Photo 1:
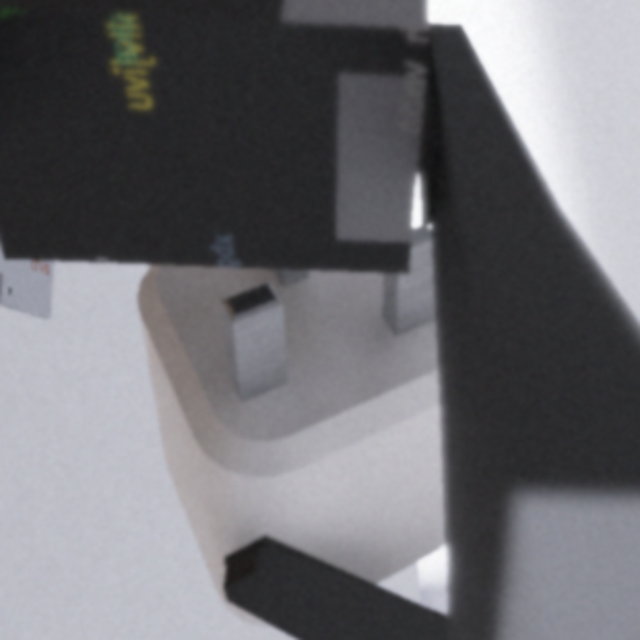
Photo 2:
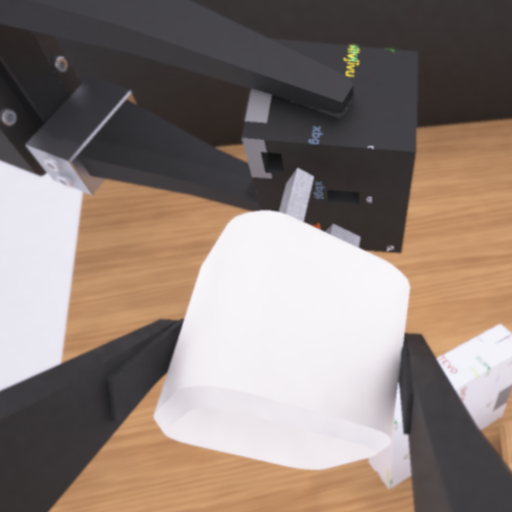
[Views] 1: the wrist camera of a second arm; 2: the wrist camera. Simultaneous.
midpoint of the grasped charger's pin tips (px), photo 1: [303, 219]
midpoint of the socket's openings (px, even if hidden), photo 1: [256, 164]
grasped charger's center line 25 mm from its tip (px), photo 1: [308, 346]
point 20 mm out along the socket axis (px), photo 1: [262, 269]
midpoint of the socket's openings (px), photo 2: [314, 195]
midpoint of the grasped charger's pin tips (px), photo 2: [317, 220]
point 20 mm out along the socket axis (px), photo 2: [307, 258]
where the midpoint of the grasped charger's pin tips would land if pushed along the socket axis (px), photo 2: [321, 182]
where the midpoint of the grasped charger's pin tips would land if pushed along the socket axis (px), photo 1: [302, 154]
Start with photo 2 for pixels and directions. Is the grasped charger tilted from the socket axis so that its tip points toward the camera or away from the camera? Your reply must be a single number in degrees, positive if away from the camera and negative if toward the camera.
1
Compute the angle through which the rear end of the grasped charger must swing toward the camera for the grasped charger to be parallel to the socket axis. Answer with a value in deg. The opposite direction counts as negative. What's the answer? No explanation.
-1
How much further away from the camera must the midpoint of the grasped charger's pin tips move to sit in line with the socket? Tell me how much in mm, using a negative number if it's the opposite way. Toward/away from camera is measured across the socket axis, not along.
6
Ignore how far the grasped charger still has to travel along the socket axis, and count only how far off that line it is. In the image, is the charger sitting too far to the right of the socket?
Yes
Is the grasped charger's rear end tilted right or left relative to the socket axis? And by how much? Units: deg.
5° left
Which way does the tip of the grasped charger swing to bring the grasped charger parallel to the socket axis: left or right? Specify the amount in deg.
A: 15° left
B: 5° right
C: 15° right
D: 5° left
D
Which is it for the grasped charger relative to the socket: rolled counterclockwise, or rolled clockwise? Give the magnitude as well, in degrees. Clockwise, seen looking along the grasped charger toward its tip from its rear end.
29° clockwise
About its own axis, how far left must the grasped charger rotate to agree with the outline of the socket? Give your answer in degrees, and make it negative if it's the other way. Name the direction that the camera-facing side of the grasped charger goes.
29
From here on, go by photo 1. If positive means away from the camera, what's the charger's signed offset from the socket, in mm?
+1 mm
